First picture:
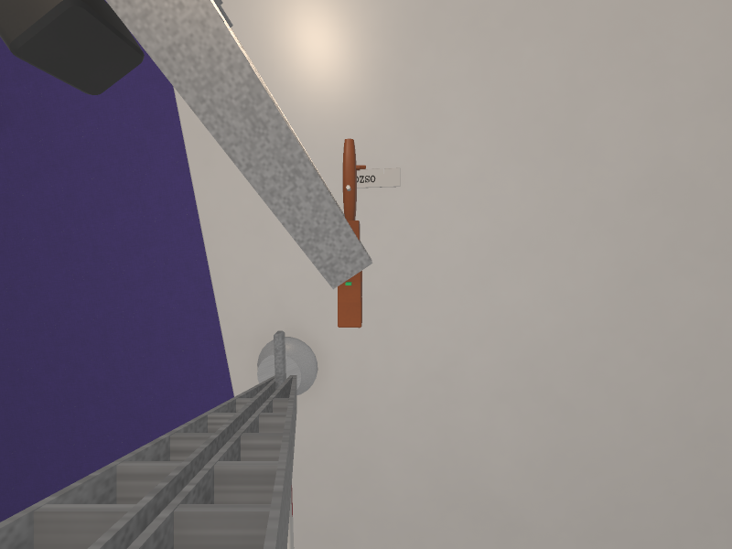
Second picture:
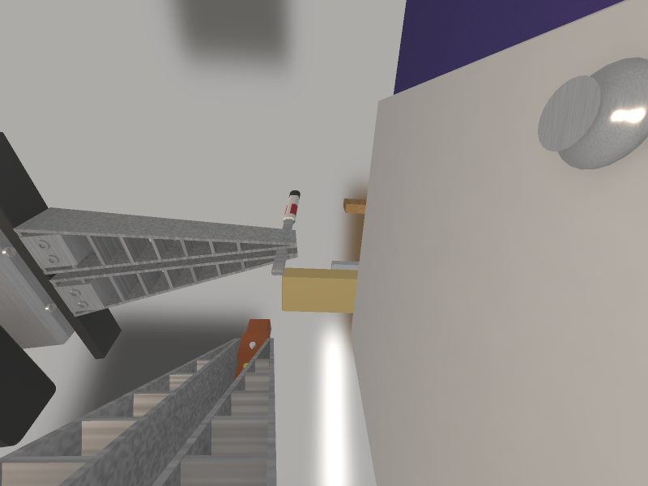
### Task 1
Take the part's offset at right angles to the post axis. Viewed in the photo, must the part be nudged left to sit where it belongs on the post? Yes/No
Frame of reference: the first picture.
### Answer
Yes
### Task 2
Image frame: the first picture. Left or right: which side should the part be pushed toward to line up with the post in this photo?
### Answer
left
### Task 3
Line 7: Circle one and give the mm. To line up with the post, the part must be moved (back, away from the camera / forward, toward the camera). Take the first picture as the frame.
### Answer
Back, away from the camera, 15.4 mm
